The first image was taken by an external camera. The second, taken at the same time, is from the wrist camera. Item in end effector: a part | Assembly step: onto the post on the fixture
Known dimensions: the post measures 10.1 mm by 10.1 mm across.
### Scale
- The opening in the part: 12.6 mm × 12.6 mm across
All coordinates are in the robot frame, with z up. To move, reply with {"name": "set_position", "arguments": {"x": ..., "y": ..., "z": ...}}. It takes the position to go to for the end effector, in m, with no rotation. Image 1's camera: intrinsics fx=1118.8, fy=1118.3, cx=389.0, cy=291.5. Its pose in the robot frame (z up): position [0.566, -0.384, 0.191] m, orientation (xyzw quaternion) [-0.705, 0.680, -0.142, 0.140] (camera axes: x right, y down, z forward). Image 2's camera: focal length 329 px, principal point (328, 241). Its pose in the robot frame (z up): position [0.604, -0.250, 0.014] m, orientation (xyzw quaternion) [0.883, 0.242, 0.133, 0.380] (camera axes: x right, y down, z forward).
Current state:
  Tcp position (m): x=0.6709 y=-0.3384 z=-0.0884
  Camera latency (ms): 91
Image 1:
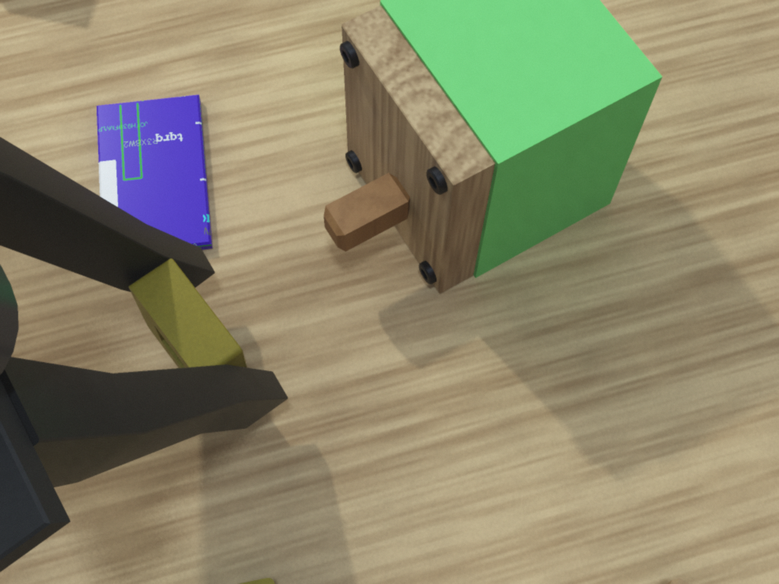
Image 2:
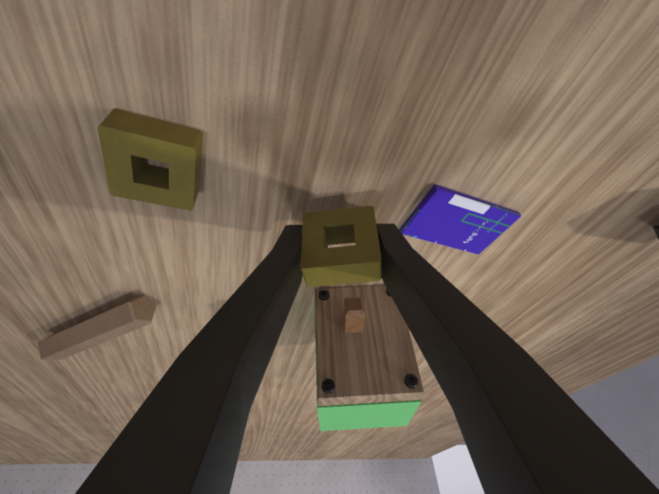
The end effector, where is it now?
x=0.6709 y=-0.3384 z=-0.0884
